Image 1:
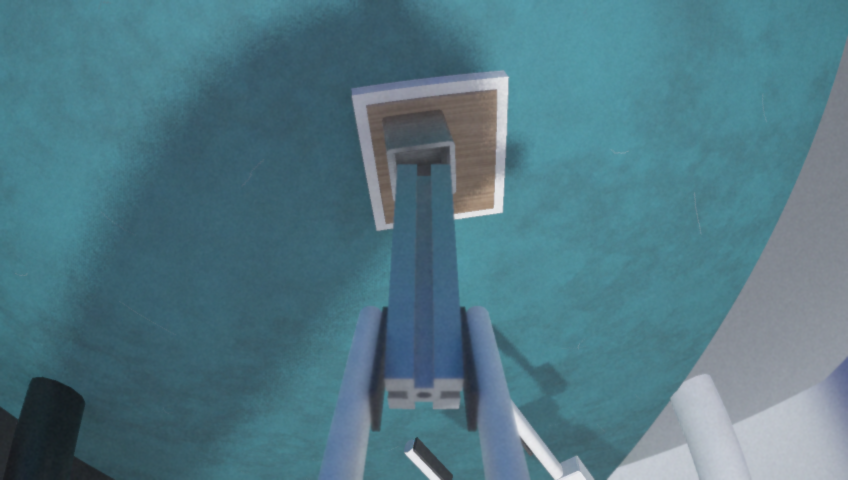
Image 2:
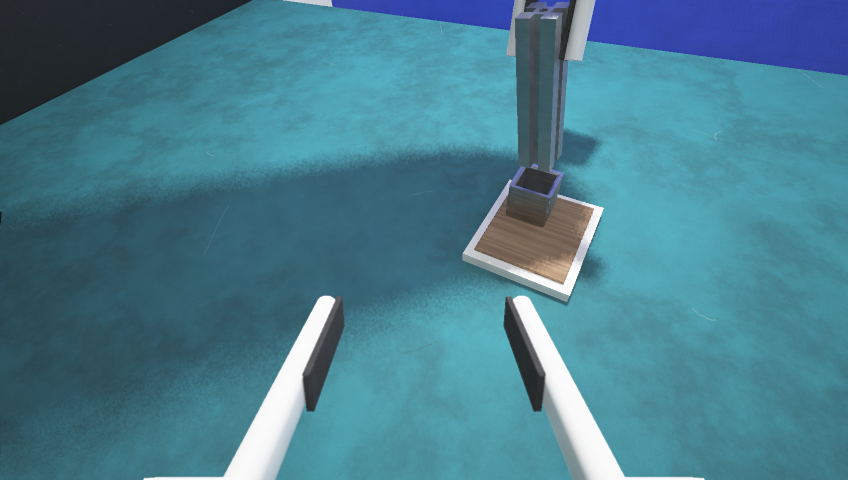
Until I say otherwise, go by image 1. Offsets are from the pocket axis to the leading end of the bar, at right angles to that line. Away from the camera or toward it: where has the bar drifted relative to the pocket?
Toward it

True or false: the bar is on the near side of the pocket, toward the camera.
True

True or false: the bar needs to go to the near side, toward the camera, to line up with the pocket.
False

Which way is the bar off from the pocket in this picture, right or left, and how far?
Left, 0.7 mm

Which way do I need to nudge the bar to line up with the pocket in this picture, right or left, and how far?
Right, 0.7 mm

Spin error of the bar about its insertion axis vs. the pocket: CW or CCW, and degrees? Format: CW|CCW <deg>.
CW 4

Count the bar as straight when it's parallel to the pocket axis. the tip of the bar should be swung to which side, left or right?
left

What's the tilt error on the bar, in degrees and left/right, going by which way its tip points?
8° right

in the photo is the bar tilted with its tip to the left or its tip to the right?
right
